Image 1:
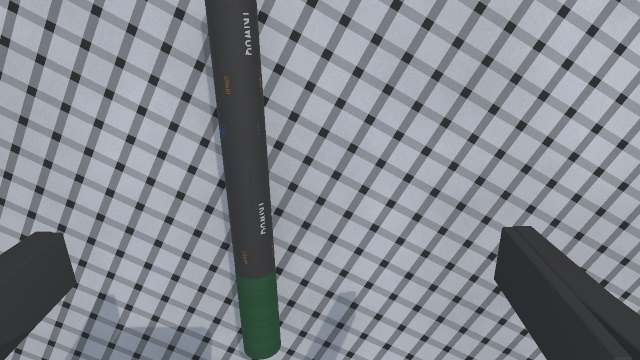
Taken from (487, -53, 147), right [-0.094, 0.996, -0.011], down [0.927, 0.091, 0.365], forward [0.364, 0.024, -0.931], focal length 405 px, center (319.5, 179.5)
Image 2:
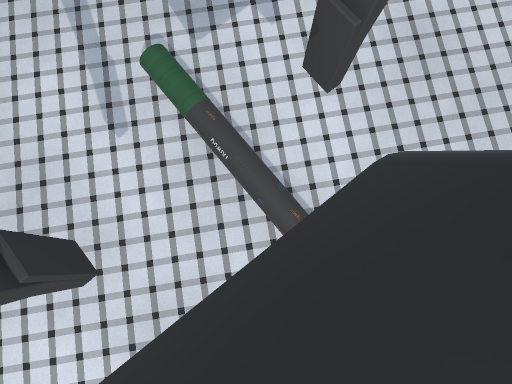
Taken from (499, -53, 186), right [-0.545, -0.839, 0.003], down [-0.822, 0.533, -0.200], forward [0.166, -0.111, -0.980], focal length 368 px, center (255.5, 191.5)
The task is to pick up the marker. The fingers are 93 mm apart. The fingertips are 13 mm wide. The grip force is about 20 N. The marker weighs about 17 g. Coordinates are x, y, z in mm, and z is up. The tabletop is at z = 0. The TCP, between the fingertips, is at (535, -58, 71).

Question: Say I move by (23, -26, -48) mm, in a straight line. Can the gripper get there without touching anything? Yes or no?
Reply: Yes

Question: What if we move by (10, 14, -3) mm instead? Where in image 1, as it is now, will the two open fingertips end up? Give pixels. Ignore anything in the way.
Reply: (142, 292) and (541, 288)

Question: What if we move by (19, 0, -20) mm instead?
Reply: (120, 275) and (451, 272)

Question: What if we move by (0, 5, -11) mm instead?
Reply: (118, 234) and (498, 229)

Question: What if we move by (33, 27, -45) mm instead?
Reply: (234, 275) and (500, 272)

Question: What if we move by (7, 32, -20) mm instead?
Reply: (235, 250) and (577, 247)
